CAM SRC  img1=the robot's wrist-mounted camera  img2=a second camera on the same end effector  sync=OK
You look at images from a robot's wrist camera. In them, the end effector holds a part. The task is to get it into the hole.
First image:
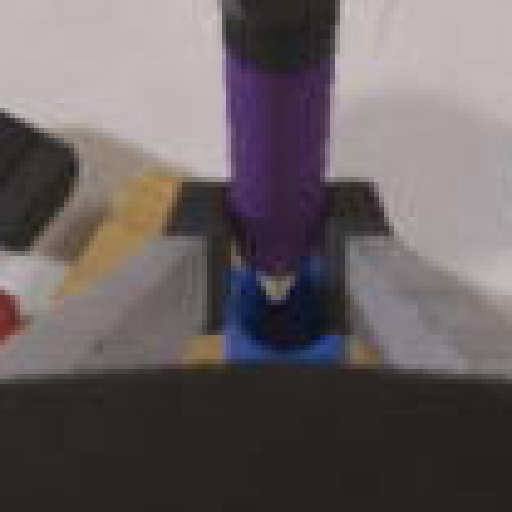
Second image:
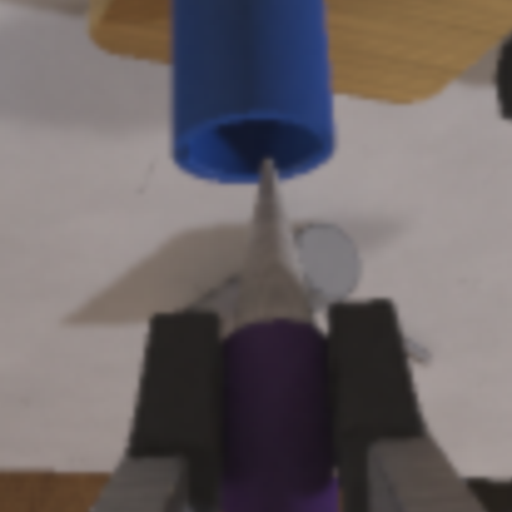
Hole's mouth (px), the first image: (287, 302)
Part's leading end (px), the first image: (276, 298)
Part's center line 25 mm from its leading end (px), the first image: (277, 236)
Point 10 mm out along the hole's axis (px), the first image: (287, 271)
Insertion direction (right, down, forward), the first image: [-0.01, 0.68, 0.74]
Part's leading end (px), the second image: (267, 161)
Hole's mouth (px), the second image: (254, 150)
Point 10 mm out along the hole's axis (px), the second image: (257, 223)
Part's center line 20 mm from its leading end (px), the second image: (273, 306)
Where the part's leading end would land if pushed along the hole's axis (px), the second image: (267, 149)
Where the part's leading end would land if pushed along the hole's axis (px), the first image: (276, 303)
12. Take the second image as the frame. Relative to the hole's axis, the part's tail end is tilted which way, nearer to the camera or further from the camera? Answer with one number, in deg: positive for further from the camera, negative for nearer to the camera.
-8
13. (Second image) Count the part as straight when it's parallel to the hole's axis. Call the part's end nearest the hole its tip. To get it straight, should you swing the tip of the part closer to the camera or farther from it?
closer
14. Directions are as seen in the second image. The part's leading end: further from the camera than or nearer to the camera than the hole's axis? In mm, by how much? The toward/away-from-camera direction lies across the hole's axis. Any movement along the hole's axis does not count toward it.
0 mm
